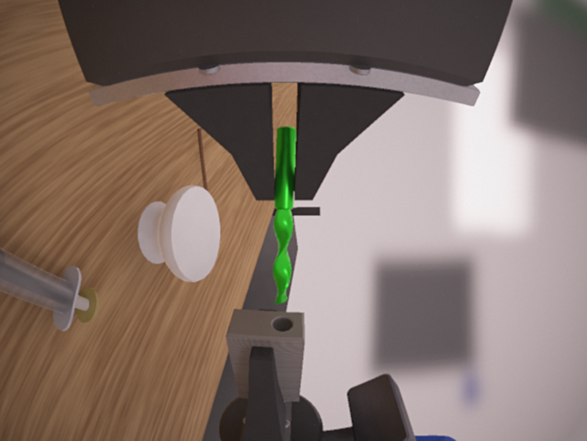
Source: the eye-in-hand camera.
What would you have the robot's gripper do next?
Tilt the gripped part's rear end 14° towards the camera, pivoting on its leading end. Move the gripped part 0.6 mm right and 9.0 mm towards the camera. Then push it straight in.
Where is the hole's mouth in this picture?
(282, 323)
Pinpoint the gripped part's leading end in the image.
(281, 300)
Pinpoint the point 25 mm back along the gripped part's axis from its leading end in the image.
(282, 244)
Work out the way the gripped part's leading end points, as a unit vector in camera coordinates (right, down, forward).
[-0.03, 0.99, 0.14]
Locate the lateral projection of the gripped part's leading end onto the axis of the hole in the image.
(282, 314)
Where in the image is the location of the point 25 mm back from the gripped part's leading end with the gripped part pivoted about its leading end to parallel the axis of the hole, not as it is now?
(281, 250)
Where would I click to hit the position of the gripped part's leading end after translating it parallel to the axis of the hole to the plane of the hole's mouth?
(281, 309)
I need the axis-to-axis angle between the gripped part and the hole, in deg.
14
